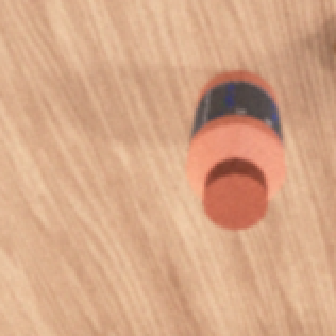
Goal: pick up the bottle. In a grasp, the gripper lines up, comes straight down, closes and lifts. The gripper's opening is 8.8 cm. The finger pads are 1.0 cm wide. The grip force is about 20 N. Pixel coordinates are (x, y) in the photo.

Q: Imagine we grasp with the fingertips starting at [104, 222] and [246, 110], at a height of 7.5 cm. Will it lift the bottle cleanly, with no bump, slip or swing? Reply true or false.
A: false
